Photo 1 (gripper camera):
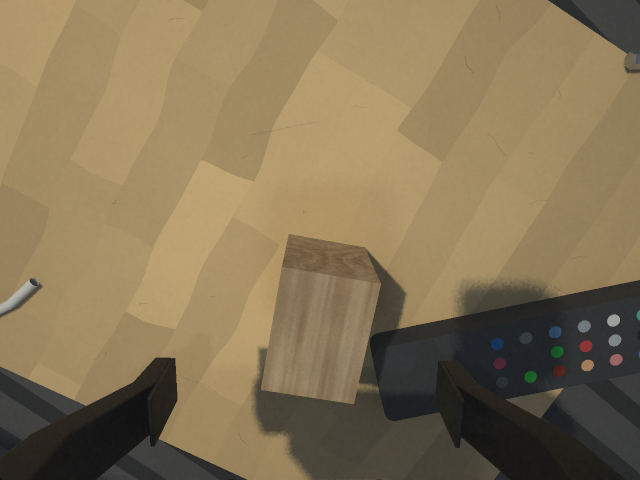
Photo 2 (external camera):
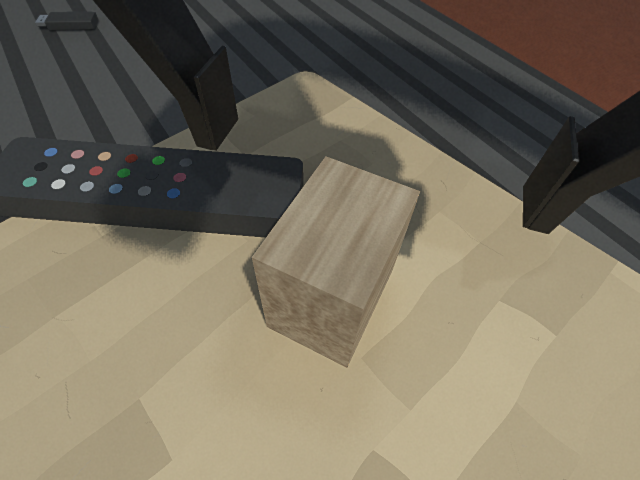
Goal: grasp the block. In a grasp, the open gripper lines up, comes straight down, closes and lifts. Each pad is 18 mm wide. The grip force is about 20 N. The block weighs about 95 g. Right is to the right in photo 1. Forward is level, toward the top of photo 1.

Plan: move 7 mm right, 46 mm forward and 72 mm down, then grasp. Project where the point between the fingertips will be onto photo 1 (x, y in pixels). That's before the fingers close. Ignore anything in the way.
(321, 227)

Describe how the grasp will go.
A finger catches its edge, and pushes it aside.

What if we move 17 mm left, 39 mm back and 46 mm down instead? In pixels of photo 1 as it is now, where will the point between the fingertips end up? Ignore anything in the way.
(274, 401)

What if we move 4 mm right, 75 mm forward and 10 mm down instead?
(317, 187)
